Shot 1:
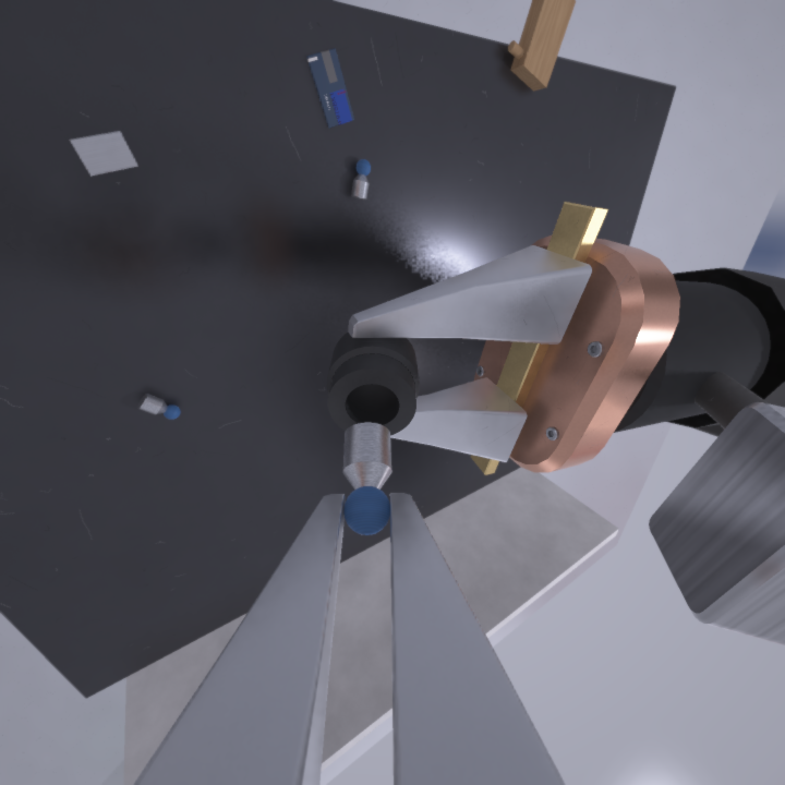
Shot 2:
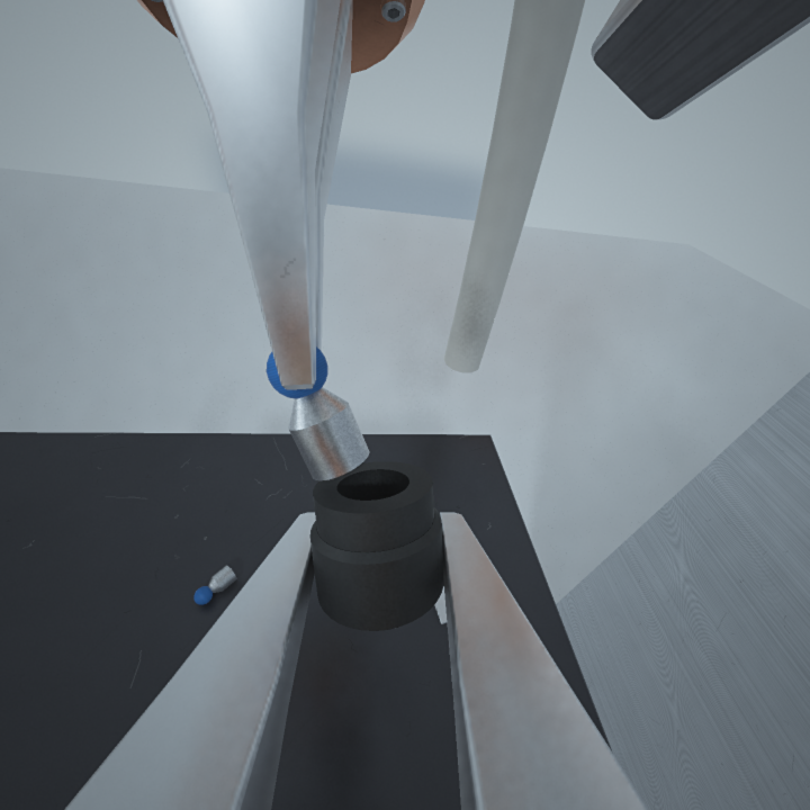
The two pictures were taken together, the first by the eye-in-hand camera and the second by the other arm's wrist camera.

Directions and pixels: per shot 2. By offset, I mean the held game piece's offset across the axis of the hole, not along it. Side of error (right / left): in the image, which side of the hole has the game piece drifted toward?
Left
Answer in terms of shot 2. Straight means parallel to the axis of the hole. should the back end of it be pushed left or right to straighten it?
right
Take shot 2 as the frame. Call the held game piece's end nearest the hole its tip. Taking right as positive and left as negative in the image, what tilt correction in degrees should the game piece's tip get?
-17°
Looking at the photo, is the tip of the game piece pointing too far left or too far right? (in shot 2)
It's pointing too far right.
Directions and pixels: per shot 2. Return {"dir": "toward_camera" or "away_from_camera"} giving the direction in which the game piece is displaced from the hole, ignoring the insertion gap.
{"dir": "away_from_camera"}
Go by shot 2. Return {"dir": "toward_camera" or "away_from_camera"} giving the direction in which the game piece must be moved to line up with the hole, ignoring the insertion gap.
{"dir": "toward_camera"}
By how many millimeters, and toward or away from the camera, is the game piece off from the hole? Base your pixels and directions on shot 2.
1 mm away from the camera.
